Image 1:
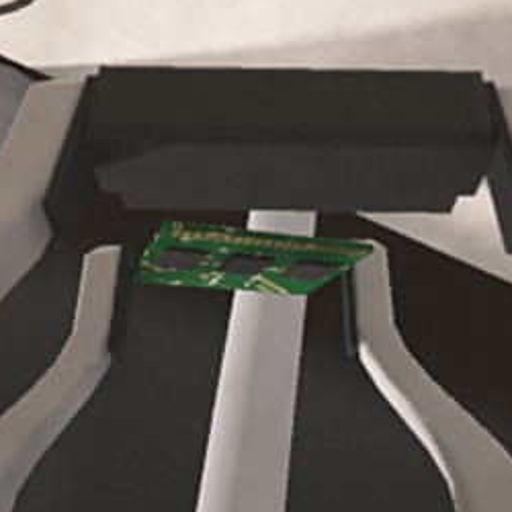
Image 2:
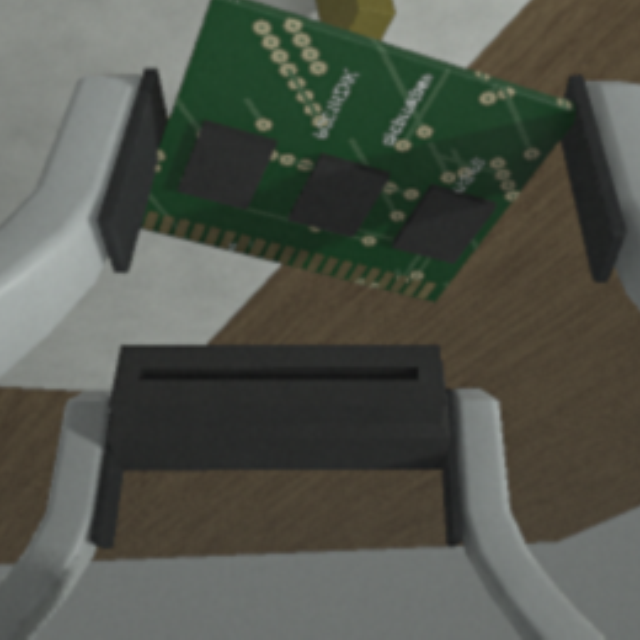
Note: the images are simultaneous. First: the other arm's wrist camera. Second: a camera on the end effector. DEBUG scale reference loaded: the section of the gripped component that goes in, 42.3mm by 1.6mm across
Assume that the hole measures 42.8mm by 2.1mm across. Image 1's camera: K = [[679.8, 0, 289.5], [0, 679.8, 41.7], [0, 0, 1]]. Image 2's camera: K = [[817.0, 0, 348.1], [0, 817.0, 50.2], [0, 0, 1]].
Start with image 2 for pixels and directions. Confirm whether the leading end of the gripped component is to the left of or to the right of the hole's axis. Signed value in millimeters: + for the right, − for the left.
3

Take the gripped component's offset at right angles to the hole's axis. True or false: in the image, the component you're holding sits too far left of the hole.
False

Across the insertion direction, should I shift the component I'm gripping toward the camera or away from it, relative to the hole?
I should shift it toward the camera.

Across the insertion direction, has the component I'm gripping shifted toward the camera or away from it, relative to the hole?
It has shifted away from the camera.

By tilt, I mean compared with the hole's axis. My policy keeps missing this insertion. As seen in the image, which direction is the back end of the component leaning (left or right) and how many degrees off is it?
Right, 21 degrees

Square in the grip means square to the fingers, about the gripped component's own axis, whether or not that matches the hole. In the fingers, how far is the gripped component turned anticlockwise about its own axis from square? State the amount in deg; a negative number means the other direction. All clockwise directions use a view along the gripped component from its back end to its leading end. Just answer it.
1

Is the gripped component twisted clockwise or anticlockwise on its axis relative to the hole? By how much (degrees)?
Clockwise, 2 deg

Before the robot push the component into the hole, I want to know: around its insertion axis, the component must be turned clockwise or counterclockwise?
Counterclockwise

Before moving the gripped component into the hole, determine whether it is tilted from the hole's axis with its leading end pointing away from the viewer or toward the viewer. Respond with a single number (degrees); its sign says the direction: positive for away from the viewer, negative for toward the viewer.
-3

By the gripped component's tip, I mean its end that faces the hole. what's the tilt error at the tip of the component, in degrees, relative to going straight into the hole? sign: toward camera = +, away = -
+3°
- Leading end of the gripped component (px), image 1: (275, 236)
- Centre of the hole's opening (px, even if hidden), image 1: (288, 183)
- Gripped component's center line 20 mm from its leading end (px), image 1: (243, 264)
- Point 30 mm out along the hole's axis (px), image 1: (287, 256)
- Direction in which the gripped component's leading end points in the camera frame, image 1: [0.36, -0.52, -0.78]
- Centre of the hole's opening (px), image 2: (279, 373)
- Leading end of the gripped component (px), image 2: (289, 262)
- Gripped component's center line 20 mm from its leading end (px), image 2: (344, 164)
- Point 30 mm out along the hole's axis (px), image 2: (269, 268)
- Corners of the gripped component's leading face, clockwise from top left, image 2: (135, 218), (432, 293), (433, 303), (132, 228)
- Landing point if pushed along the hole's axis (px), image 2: (295, 356)
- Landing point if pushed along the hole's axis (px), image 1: (274, 167)

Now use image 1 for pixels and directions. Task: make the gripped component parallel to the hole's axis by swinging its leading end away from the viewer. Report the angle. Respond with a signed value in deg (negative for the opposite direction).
6
